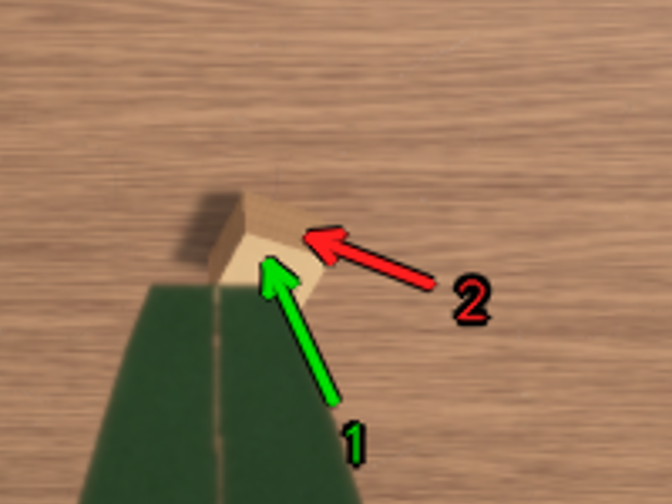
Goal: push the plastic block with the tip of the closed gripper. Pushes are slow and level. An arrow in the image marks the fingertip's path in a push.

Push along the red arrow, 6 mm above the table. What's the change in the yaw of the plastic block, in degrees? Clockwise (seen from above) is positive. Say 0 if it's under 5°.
-25

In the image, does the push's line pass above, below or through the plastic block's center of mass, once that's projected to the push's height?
Above it

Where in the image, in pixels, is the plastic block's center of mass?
(267, 258)

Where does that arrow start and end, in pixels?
From (429, 284) to (310, 237)
